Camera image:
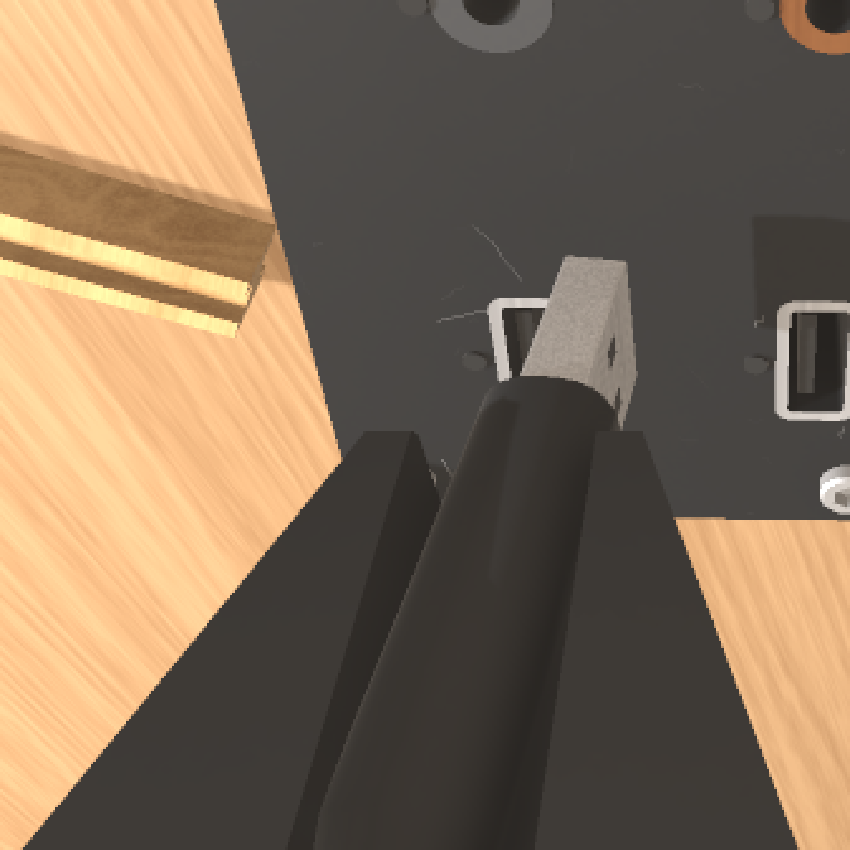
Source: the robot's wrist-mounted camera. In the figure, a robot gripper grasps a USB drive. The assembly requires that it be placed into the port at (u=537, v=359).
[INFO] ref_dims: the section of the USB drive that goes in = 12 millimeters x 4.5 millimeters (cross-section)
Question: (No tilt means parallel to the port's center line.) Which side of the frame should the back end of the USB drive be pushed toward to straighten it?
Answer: Right
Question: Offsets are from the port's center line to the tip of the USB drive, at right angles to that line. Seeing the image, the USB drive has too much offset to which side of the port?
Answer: The right
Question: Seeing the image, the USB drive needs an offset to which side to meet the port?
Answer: The left
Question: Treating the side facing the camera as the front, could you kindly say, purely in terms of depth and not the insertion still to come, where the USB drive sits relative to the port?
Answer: In front of it
